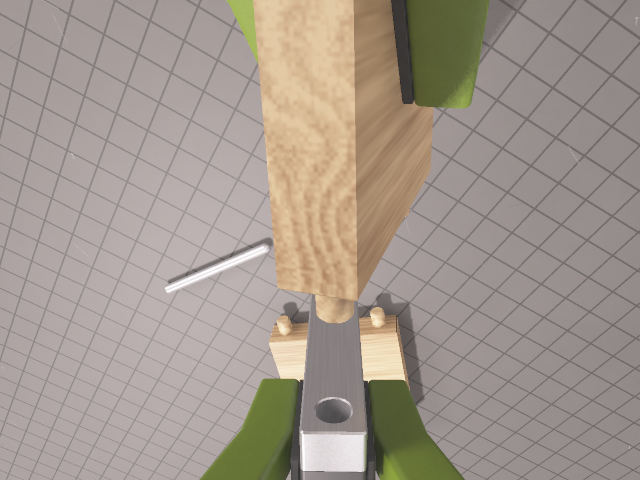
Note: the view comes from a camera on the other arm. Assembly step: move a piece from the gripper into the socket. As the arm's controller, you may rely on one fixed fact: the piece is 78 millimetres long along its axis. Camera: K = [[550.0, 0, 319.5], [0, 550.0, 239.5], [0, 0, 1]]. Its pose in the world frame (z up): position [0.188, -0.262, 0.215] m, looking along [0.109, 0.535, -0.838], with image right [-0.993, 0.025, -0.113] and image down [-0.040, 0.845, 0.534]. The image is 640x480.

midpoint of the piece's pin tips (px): [370, 256]
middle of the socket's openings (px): [333, 344]
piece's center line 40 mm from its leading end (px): [370, 62]
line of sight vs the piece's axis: 62.7 deg
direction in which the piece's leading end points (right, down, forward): [0.04, 0.90, 0.43]
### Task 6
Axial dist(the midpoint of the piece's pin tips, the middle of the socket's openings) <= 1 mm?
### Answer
no
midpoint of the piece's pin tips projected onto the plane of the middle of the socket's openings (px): [367, 359]
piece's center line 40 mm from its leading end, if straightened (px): [377, 61]
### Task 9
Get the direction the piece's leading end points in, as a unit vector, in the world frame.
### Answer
[-0.03, 0.99, 0.12]
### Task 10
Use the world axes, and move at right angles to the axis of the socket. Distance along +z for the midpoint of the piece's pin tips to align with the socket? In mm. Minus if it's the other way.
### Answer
-5
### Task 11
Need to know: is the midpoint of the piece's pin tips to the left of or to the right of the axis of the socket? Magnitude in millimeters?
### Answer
right, 8 mm
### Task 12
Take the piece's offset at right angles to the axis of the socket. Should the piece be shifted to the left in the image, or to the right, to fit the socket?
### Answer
It should be shifted to the left.
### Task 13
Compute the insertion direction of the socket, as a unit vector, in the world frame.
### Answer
[0.00, 0.99, 0.16]
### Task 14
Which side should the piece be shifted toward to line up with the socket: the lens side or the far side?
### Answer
the far side
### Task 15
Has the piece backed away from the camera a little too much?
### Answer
No
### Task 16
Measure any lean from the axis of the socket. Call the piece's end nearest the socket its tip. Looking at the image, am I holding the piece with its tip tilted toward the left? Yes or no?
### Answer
No
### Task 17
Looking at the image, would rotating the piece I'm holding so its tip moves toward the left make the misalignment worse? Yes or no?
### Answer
No
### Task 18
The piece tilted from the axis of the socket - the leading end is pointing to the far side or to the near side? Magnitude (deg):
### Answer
far side, 2.6 deg
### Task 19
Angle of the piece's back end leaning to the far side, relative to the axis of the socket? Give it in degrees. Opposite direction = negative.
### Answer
-2.6
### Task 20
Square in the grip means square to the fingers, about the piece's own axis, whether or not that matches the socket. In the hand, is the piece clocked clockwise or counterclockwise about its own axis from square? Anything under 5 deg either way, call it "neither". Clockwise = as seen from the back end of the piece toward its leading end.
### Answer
neither
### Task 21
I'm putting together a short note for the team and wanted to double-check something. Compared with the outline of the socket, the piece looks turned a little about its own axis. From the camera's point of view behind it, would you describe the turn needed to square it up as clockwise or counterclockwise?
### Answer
Counterclockwise
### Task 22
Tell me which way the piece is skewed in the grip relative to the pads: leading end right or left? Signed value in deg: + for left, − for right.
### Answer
-1.2
